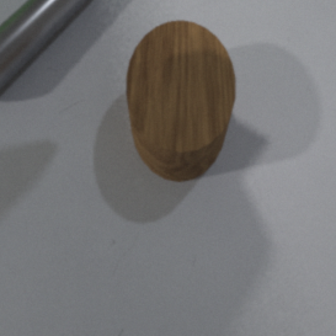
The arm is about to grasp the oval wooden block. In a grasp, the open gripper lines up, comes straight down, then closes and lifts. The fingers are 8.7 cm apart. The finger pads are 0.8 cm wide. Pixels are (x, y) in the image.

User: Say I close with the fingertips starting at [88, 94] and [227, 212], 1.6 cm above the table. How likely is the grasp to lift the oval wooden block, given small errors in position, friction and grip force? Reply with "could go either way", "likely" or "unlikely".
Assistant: unlikely
